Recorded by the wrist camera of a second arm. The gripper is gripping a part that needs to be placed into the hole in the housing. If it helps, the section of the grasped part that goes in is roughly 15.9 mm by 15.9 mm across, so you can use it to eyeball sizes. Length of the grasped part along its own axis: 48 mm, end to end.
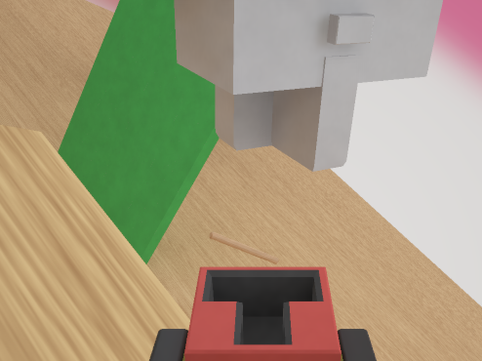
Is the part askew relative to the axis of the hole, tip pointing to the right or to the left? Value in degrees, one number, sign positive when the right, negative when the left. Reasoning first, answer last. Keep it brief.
Tip at (295, 148)
10 mm back along its center line: (302, 68)
If it were straight, that would be at (298, 68)
The difference has a component of 3.7 px to the right
At about 8.24 px/mm, that's 3.7 / 8.24 = 0.4 mm
Its back end leans asin(0.4 / 10) = 2° that way, so its tip points to the left
=> -2
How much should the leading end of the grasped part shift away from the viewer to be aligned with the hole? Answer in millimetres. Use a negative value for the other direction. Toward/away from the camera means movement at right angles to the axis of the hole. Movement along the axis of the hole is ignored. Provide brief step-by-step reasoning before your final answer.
Tip at (295, 148), hole at (262, 303)
Gap along the axis ≈ 25.2 mm
Pushed straight in, it lands at (289, 300)
Its miss has a component of 4.2 px away from the viewer
Scale that way ≈ 3.75 px/mm
Offset = 4.2 / 3.75 = 1.1 mm
=> -1.1
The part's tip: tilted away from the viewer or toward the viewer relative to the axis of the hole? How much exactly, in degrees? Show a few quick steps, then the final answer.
If it were straight, the part would be seen about 70° from end-on
It's seen about 71° from end-on
Its back end leans 71 - 70 = 1° away from the viewer, so its tip points toward the viewer
=> 1° toward
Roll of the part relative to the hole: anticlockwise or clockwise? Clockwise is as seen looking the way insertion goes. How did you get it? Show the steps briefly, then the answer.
Across its tip, its midline runs from (244, 156) to (341, 141)
Matched to the hole, that would run from (238, 146) to (351, 151)
So it's rolled about 29° anticlockwise
=> anticlockwise
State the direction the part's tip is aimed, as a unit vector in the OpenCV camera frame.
[-0.05, 0.82, 0.58]
